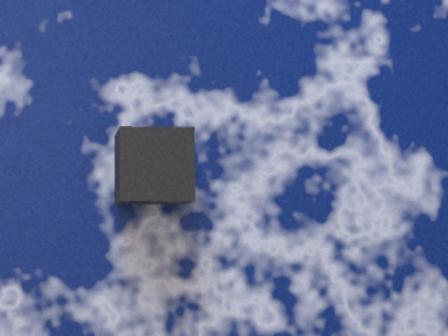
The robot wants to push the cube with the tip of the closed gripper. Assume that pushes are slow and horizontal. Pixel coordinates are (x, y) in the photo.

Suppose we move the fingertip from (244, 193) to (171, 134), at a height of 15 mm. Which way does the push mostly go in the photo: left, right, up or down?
left

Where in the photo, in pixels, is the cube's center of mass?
(152, 167)

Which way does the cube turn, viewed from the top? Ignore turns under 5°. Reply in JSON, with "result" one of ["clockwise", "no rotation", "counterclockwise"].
{"result": "counterclockwise"}
